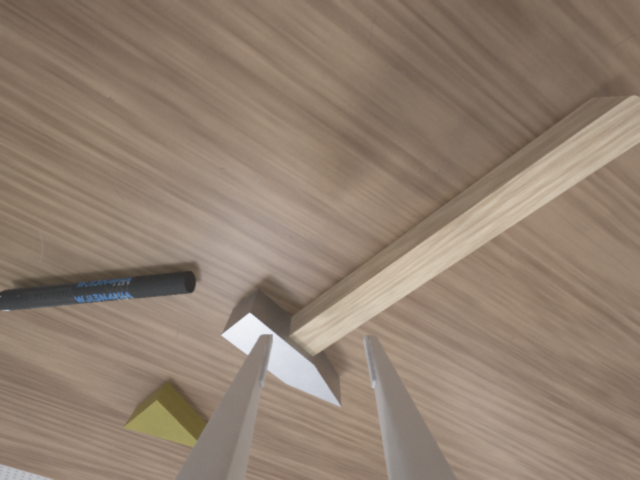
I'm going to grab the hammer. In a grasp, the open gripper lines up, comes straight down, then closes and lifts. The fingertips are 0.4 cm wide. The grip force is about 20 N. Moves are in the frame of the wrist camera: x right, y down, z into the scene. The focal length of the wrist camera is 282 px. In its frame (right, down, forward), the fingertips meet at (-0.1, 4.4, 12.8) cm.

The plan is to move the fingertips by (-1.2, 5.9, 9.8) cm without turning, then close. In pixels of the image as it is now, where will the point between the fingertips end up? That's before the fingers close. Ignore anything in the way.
(303, 368)

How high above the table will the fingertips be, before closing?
1.7 cm

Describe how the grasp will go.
It swings in the fingers, since they grip too far from its center of mass.

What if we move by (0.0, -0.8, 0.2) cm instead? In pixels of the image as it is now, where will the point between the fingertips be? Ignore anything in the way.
(318, 318)

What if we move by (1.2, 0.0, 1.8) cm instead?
(342, 325)

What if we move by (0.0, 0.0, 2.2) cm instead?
(318, 323)

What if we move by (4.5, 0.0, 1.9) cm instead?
(405, 324)
